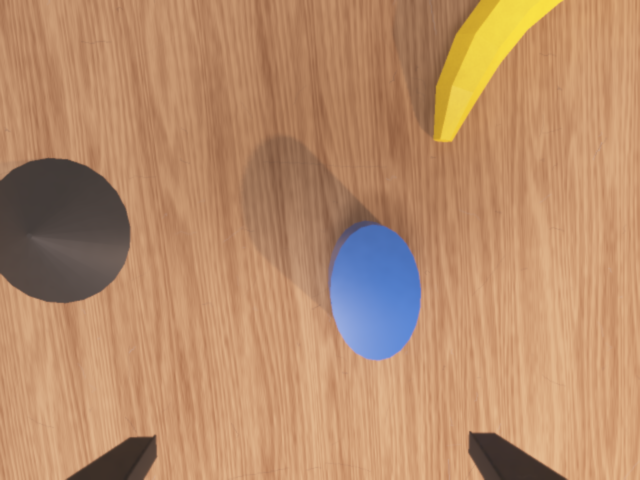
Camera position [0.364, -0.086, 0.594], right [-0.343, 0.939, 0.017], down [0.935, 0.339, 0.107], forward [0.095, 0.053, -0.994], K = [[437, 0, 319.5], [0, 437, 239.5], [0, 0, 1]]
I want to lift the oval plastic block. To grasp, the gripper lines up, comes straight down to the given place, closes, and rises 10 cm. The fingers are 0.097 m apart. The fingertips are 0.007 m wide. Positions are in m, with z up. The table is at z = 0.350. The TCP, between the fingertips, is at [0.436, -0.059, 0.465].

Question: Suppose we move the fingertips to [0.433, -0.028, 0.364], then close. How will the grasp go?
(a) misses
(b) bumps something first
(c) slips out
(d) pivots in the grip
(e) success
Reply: c

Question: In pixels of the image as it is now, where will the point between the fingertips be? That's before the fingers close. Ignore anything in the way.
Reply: [367, 350]

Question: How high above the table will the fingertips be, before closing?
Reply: 0.014 m
